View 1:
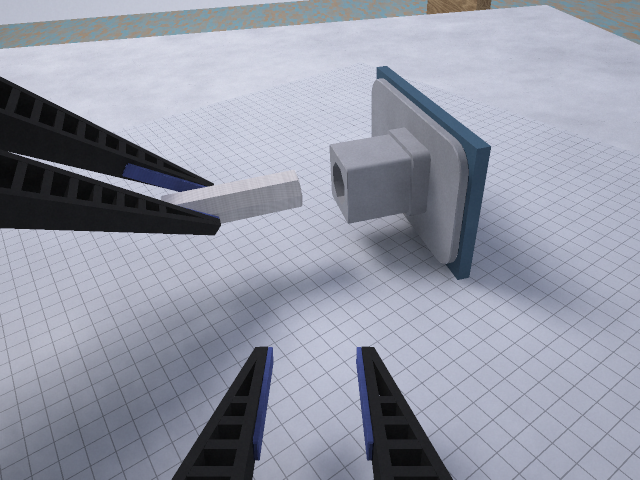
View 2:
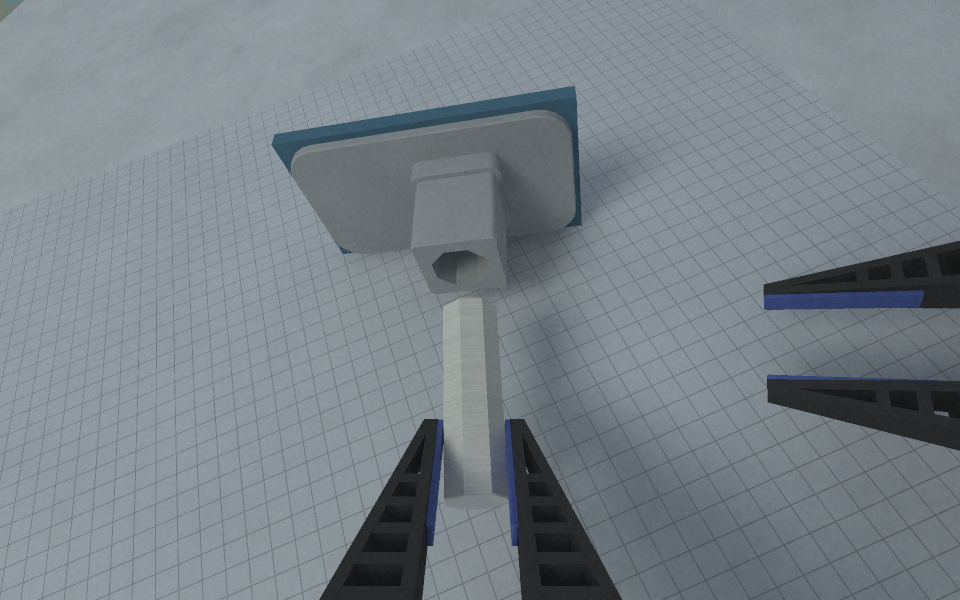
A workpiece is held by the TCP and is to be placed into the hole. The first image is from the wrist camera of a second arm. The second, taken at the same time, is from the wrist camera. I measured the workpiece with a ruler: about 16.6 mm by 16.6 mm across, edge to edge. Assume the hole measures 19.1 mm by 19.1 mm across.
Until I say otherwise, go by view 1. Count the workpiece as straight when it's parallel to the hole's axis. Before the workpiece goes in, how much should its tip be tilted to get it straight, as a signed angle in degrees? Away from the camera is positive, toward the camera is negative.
-2°

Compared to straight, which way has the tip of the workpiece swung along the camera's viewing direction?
Away from the camera

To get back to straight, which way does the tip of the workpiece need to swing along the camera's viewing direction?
Toward the camera

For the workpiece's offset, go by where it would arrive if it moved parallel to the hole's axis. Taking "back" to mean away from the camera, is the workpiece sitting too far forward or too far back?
too far forward

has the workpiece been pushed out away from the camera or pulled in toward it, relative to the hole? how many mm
pulled in toward the camera, 5.2 mm

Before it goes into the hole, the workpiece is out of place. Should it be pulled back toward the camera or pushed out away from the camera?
Pushed out

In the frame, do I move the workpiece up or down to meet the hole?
down

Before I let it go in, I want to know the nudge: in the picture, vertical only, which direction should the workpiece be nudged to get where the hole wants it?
Down

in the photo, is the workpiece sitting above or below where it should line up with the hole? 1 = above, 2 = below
1
